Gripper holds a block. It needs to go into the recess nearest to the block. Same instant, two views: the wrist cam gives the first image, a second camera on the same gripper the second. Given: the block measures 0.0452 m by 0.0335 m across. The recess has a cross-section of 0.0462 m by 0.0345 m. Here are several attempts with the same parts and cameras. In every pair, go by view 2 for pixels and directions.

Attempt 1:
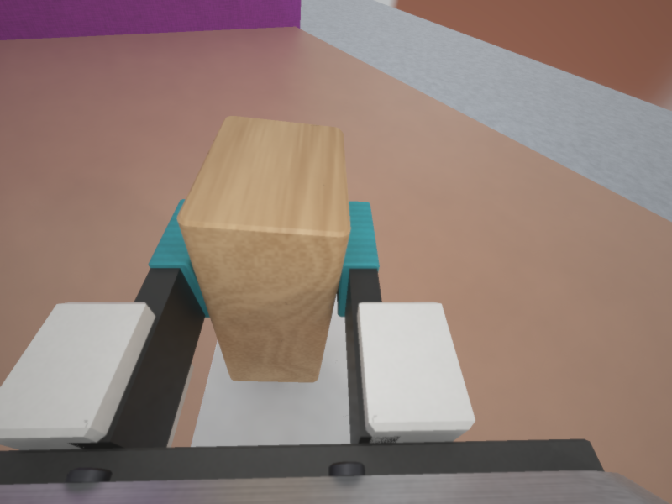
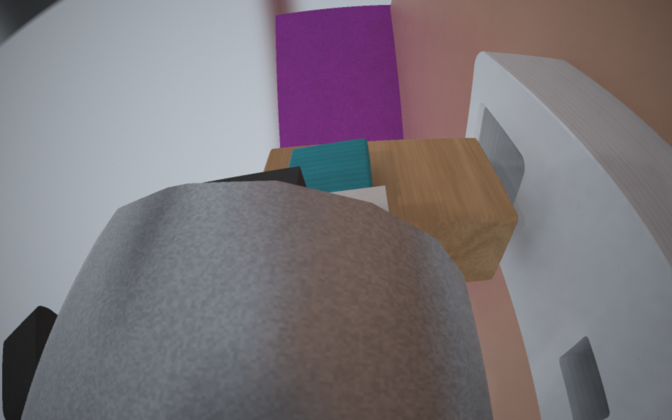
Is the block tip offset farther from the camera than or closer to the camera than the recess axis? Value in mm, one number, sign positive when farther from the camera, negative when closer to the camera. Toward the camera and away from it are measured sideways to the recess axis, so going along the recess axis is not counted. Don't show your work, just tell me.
-17.5

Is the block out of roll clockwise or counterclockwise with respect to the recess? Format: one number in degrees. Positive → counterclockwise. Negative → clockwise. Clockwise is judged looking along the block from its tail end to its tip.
0.0

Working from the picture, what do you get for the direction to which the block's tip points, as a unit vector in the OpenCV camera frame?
[0.99, -0.05, -0.08]

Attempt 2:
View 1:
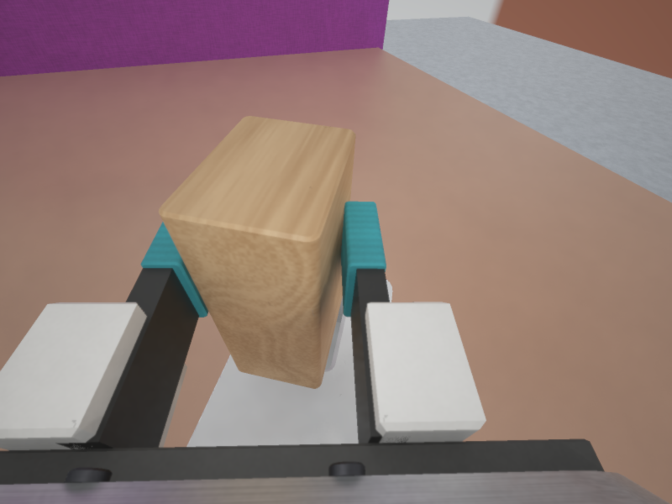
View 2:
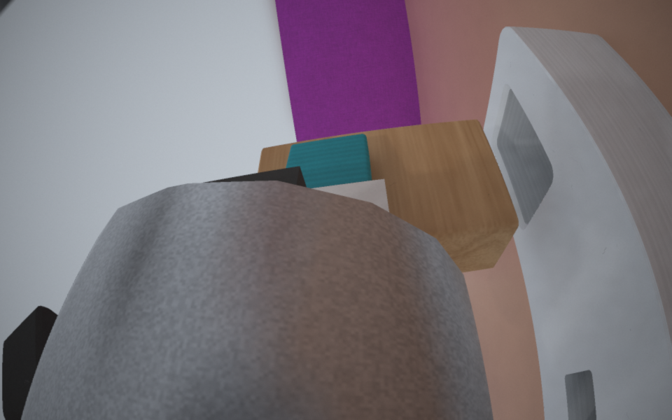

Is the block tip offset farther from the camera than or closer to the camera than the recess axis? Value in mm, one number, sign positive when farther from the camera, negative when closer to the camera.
-9.8

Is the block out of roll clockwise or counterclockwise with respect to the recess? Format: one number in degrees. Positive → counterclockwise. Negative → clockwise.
0.1

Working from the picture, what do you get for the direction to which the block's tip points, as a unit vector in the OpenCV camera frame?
[0.98, -0.12, -0.15]

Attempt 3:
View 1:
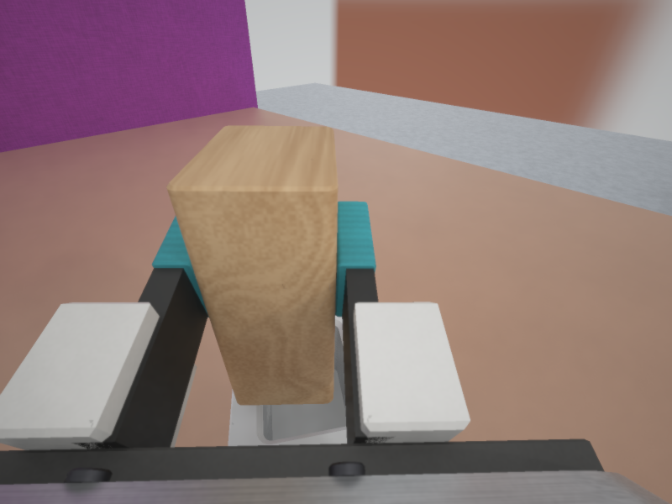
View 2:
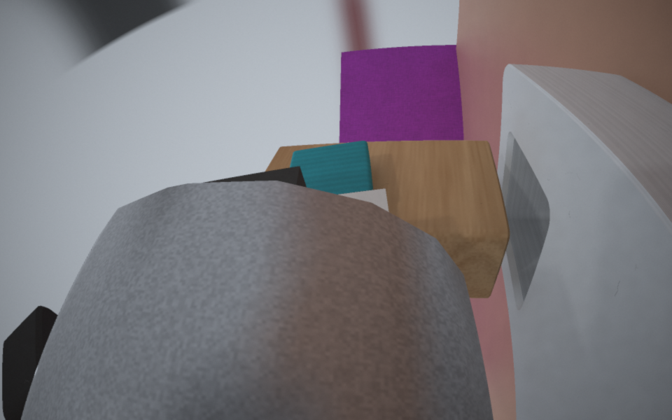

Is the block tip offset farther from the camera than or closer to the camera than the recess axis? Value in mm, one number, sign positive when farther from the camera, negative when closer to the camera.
7.7

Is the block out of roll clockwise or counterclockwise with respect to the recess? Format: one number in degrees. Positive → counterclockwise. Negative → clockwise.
-9.3

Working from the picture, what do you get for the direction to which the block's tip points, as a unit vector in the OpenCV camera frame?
[0.96, 0.01, -0.30]

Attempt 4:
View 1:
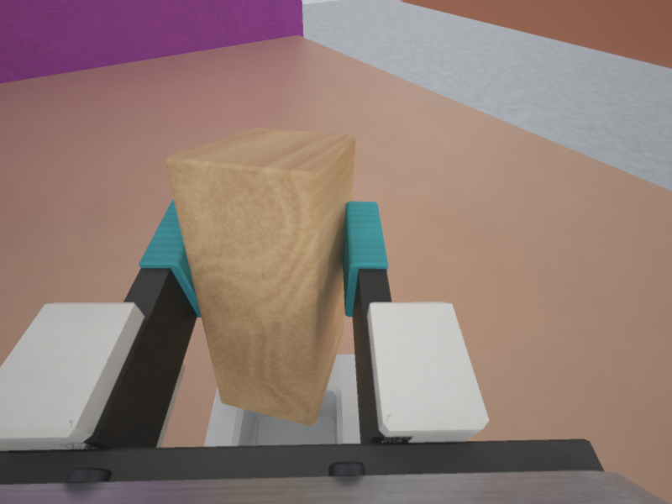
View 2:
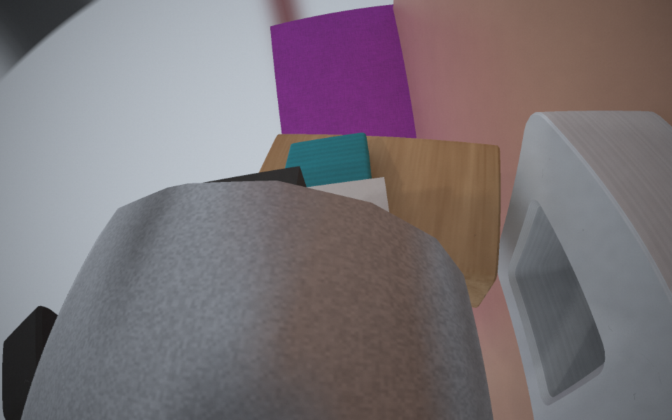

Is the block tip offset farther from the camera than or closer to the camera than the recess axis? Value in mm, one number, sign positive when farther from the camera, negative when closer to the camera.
17.1

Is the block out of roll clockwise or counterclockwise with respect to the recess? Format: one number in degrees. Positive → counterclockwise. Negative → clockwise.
-15.1

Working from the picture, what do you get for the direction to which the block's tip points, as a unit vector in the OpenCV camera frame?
[0.93, 0.11, -0.35]

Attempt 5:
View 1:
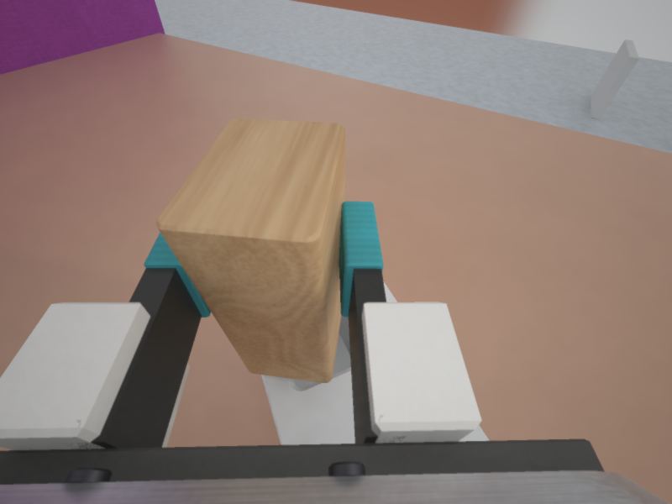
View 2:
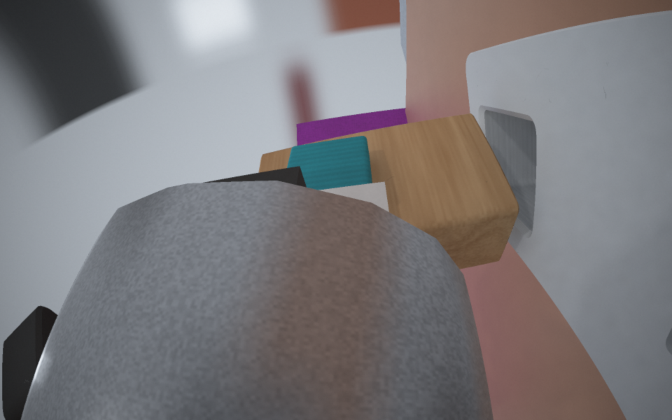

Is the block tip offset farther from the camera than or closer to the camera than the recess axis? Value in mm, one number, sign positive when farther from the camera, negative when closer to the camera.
1.1

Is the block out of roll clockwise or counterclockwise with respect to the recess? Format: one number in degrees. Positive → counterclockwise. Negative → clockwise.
-31.6

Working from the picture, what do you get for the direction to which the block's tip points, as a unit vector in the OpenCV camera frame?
[0.97, -0.17, -0.16]

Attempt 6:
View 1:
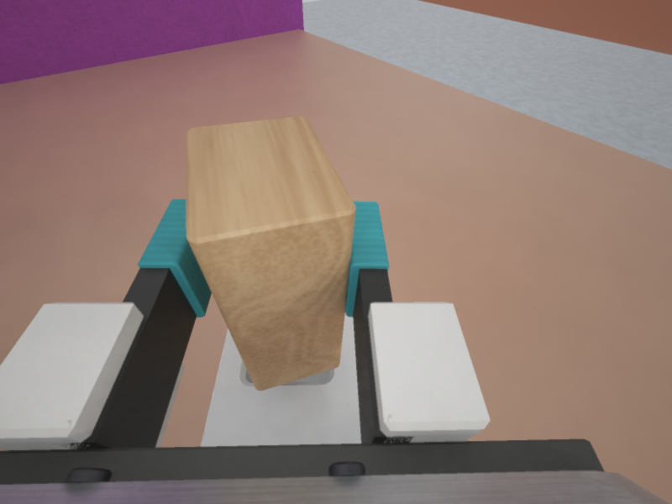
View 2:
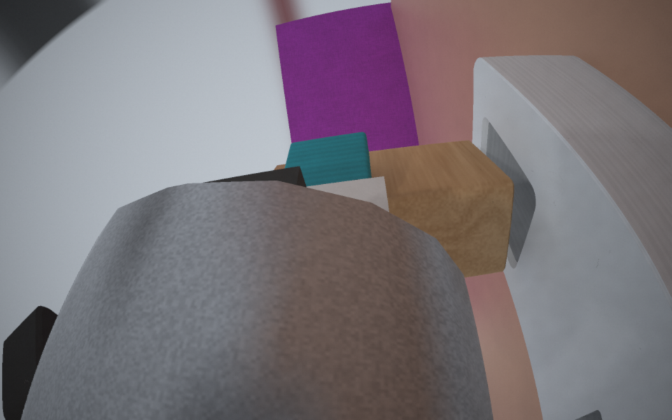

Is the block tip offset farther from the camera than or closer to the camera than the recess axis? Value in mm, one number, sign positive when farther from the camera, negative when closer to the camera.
-2.4

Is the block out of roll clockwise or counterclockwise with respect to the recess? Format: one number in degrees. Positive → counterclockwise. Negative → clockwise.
16.5

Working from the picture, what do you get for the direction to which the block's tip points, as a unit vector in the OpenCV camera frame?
[0.98, -0.12, -0.15]
